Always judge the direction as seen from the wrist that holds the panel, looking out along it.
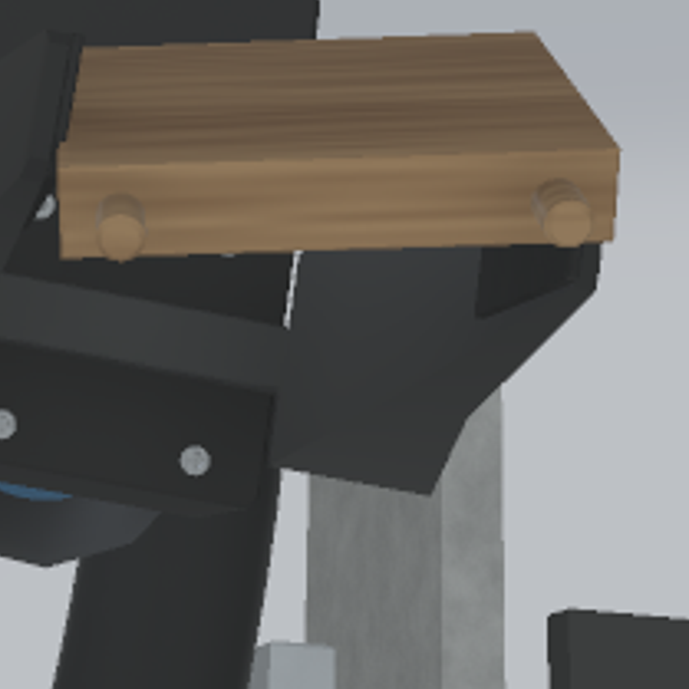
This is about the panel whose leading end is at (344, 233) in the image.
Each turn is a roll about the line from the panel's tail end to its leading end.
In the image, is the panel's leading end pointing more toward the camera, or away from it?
toward
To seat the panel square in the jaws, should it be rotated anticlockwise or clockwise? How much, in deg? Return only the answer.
anticlockwise, 15 degrees
